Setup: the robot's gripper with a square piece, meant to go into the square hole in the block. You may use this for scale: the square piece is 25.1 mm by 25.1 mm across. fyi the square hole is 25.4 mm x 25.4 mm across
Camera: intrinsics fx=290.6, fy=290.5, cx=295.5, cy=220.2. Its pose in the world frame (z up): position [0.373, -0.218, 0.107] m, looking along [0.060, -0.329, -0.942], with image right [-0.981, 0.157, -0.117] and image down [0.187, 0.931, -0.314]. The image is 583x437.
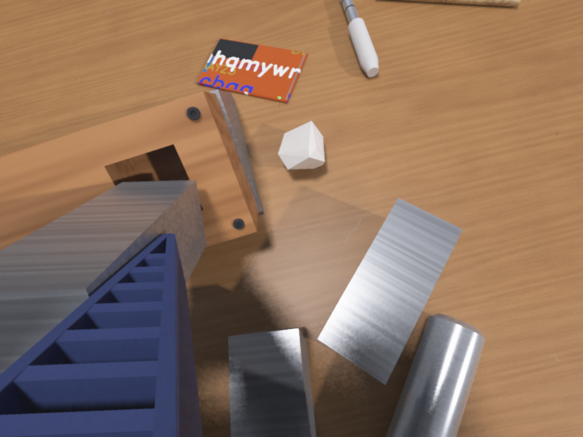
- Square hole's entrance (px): x=155, y=189
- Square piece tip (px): x=166, y=214
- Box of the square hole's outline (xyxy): [104, 144, 203, 229]
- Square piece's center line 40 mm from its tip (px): x=102, y=281
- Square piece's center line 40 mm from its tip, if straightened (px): x=112, y=274
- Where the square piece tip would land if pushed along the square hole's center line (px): x=169, y=211
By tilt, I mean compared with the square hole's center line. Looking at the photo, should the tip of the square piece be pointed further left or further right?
It should be pointed further left.
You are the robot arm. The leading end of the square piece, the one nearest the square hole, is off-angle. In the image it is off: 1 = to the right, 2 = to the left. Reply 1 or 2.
1
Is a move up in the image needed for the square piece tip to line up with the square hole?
Yes
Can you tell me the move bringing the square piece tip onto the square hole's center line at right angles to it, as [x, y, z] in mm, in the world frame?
[1.8, -6.7, 6.2]
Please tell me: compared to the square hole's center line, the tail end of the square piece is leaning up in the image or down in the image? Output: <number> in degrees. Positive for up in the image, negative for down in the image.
-2
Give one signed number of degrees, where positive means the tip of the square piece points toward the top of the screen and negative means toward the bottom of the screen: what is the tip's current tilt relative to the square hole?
2
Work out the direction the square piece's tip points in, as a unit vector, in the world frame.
[0.00, -0.69, -0.73]
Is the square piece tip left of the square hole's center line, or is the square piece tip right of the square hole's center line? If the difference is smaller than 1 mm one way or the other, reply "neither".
Right
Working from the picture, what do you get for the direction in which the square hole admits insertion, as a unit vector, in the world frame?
[0.08, -0.66, -0.74]
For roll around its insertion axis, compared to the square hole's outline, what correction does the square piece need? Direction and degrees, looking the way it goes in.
Counterclockwise 15°
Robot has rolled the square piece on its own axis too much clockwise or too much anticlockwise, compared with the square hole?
clockwise
